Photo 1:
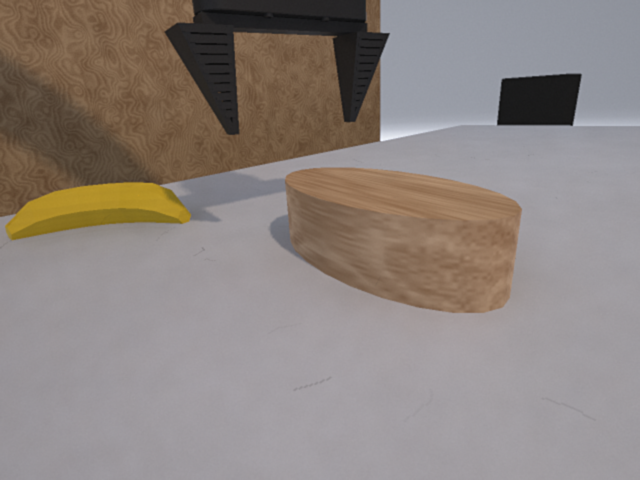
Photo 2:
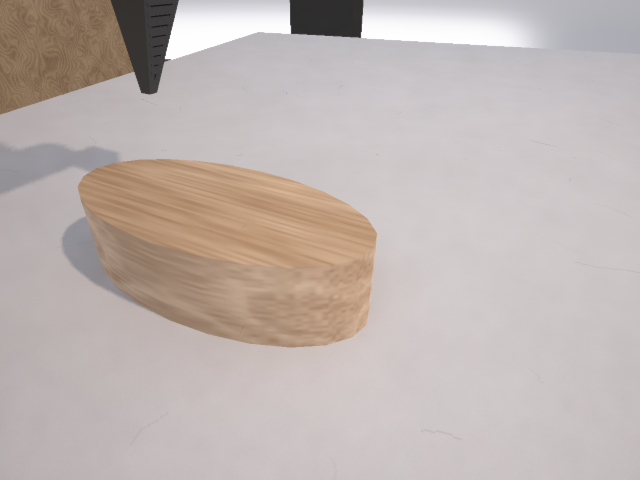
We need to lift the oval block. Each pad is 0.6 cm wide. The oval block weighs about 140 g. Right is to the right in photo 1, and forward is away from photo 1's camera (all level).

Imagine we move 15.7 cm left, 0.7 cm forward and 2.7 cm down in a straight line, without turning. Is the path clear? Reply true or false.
true
